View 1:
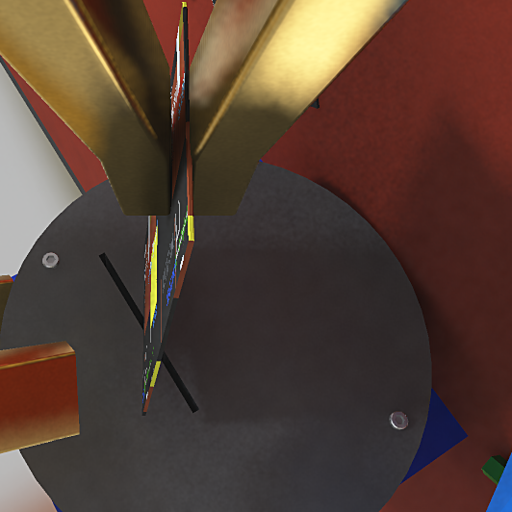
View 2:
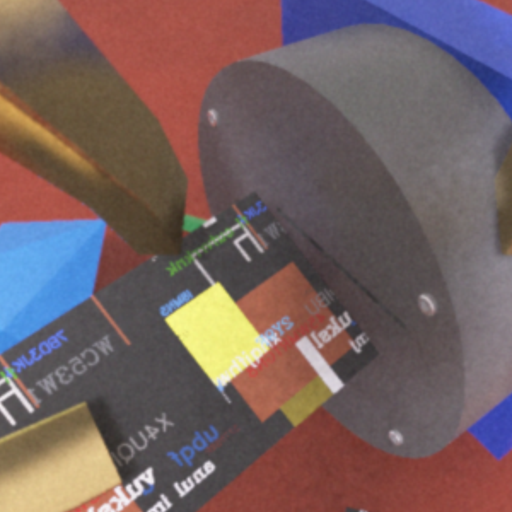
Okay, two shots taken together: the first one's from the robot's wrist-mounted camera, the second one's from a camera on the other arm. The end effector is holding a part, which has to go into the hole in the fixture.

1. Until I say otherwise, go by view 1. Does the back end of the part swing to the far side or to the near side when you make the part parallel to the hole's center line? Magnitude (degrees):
near side, 7 degrees

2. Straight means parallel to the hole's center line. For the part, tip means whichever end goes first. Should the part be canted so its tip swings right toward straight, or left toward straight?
Right

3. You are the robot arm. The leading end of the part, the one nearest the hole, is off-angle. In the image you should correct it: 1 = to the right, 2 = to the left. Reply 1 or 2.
1

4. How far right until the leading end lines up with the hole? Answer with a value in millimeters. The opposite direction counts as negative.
0.4

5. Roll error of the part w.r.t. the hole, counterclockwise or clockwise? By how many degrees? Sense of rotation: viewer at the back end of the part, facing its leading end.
clockwise, 31 degrees

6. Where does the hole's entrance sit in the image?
x=146, y=328

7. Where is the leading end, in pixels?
x=145, y=321

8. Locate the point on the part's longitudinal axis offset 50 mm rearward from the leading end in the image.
x=164, y=223

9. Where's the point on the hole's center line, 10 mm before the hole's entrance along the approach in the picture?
x=146, y=318

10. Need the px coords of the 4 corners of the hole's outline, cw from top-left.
x=98, y=256, x=105, y=253, x=198, y=408, x=192, y=412

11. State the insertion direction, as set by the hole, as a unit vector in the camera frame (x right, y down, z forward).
[-0.05, 0.41, 0.91]

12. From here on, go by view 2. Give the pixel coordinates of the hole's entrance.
x=335, y=263

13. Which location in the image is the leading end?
x=317, y=272

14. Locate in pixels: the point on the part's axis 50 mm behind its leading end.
x=155, y=393

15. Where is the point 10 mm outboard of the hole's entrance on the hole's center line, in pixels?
x=305, y=279

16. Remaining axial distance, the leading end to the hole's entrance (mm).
6.4 mm

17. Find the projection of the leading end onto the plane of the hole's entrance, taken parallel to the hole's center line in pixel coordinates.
x=336, y=262

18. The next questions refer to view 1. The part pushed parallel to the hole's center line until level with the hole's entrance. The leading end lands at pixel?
x=145, y=328

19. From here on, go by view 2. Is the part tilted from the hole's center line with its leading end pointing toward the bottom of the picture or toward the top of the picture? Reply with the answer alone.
up

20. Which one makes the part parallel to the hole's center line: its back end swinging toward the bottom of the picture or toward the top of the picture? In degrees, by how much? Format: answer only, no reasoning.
up, 8 degrees
